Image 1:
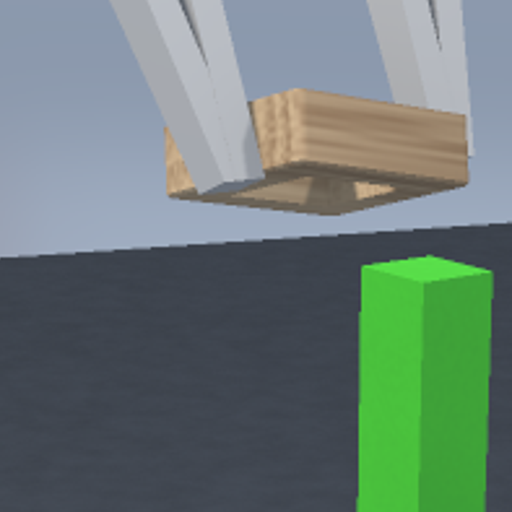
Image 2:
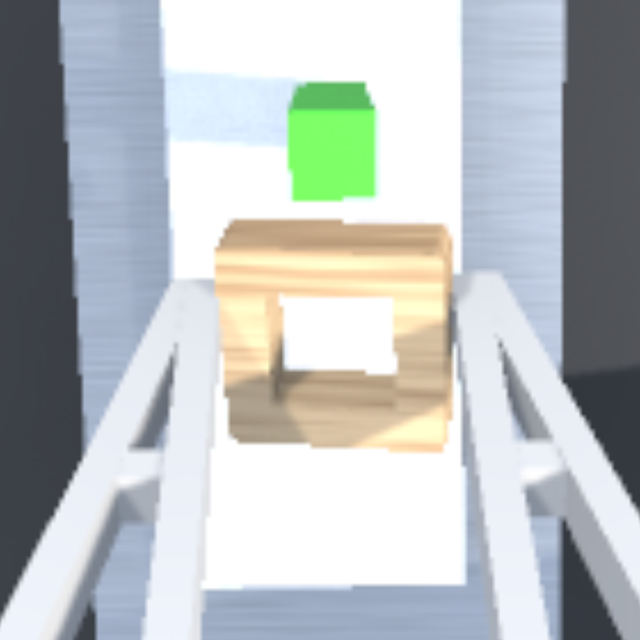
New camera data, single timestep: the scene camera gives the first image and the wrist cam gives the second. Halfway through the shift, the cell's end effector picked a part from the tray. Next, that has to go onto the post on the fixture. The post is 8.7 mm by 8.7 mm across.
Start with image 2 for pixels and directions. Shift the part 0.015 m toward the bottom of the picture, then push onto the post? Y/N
No. That move goes the wrong way. Swing the part's rear end 9.7° to the right and 17.5° toward the top of the picture, pivoting on its leading end. Shift the part 0.015 m toward the top of the picture. Then push it straight on.
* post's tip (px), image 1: (427, 268)
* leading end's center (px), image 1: (318, 191)
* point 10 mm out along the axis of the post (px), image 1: (429, 161)
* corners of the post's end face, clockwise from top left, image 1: (361, 266), (430, 255), (492, 271), (423, 282)
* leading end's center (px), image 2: (342, 318)
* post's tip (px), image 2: (332, 156)
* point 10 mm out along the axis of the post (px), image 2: (333, 167)
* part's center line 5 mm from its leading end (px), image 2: (334, 343)
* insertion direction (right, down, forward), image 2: [0.03, -0.21, 0.98]
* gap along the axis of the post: 0.005 m
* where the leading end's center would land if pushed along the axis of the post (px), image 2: (342, 307)
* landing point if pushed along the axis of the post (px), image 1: (317, 242)
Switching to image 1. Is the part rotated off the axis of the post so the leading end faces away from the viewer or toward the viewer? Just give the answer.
toward
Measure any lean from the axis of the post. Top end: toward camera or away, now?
away
